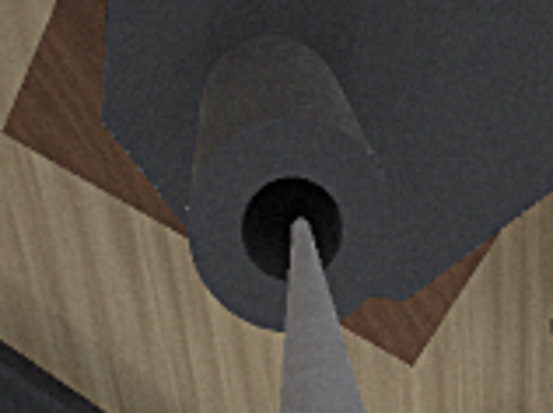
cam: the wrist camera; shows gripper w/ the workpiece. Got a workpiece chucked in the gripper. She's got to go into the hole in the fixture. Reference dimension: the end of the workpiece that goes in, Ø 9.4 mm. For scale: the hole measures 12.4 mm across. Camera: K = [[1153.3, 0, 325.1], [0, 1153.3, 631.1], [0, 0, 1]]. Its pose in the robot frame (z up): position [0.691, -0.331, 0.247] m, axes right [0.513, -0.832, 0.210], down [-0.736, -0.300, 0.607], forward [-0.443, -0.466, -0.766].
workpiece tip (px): (300, 226)
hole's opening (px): (292, 230)
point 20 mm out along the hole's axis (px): (300, 278)
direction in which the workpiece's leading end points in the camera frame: [-0.06, -0.66, 0.75]
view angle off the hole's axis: 14°
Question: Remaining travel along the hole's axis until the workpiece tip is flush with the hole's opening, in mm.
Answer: Hard to tell from nearly end-on: roughly 2 to 18 mm. A side view would help.
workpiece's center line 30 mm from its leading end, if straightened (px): (317, 308)
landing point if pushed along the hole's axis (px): (298, 213)
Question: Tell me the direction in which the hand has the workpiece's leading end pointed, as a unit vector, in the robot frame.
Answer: [0.13, -0.10, -0.99]
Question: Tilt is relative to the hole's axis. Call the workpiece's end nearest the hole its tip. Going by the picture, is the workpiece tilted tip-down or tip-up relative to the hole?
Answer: tip-up
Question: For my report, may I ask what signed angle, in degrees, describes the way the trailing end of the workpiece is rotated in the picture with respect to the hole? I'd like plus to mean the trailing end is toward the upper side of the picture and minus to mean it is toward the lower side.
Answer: -8°
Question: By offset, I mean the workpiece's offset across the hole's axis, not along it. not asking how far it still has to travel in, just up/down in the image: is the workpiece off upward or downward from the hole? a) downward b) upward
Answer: b
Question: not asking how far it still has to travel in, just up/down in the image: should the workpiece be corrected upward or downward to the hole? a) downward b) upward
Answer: a
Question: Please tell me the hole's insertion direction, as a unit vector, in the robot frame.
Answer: [0.00, -0.17, -0.99]
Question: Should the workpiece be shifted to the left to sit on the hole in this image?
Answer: Yes
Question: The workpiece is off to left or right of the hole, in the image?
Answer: Right
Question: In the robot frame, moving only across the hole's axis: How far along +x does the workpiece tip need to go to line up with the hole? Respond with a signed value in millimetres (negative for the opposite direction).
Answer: -2.1
